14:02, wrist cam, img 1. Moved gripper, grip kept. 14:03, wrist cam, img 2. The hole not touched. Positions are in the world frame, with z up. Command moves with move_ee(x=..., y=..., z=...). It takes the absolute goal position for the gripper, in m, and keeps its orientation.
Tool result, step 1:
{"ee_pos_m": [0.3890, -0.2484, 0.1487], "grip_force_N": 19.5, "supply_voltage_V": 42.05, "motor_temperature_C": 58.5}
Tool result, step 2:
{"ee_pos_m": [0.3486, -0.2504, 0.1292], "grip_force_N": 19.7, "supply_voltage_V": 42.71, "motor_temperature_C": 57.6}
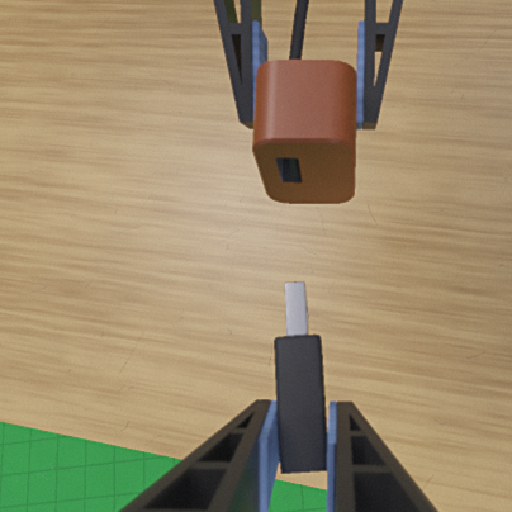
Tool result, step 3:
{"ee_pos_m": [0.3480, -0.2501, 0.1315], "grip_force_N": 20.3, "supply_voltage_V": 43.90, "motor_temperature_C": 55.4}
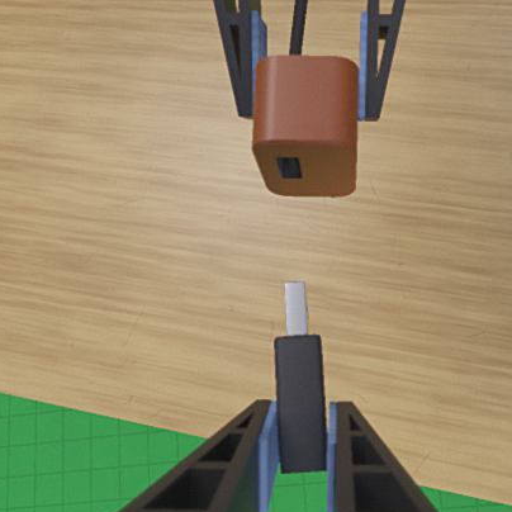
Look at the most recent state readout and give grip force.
20.3 N
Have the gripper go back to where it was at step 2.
move_ee(x=0.3486, y=-0.2504, z=0.1292)
